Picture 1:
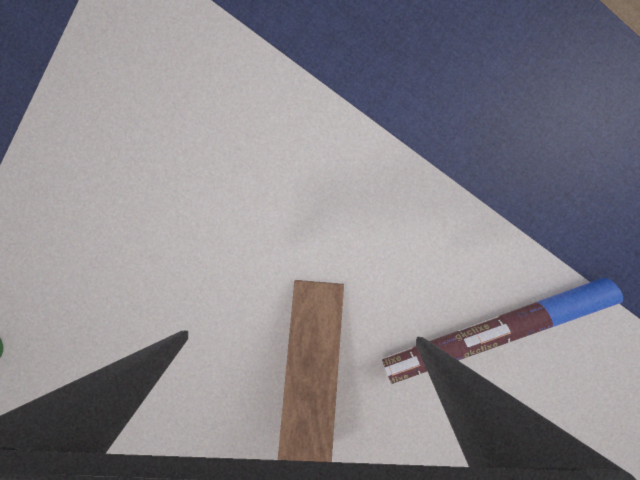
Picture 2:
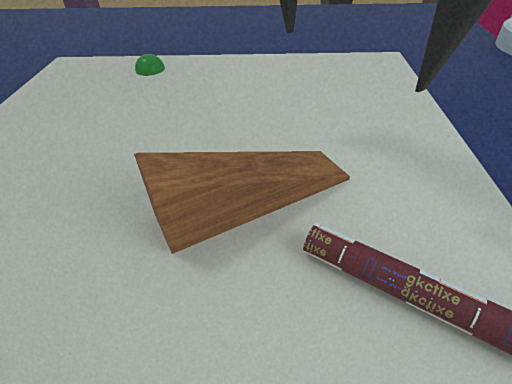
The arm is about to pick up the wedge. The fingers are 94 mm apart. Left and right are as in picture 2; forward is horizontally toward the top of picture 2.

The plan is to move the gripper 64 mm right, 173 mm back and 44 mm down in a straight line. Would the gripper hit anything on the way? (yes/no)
no
